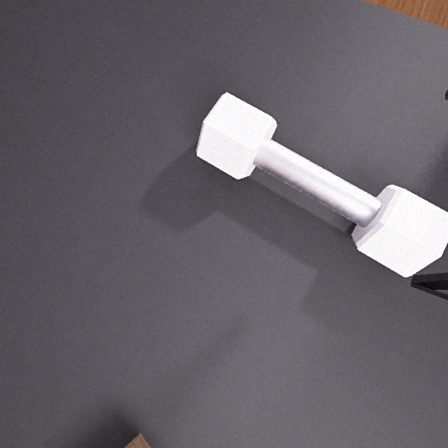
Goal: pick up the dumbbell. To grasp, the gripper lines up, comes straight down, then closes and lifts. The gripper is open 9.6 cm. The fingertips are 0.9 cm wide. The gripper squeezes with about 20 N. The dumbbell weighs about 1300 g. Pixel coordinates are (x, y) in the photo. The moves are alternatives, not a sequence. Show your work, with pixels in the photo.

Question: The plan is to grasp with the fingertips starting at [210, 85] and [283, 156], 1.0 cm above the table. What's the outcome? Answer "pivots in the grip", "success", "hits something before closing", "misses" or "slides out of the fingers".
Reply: Way in: a finger hits the dumbbell at [289, 150].
Answer: hits something before closing

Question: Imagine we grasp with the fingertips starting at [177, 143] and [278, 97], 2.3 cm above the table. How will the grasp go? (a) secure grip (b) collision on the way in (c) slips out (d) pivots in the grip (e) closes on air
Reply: Way in: clear.
The fingers overlap it by 2.9 cm from their tips.
They meet a corner or a slope.
That's too steep for friction to hold.
Answer: c
